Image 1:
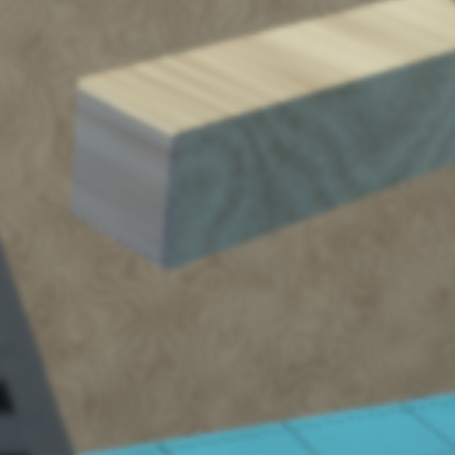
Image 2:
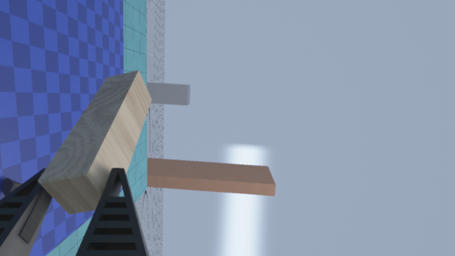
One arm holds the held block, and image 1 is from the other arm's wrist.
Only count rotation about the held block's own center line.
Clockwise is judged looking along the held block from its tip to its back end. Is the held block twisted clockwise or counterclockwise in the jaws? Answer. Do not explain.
Clockwise
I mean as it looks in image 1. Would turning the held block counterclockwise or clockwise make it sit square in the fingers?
Counterclockwise
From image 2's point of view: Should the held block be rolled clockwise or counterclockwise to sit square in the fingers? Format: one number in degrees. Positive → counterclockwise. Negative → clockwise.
-13
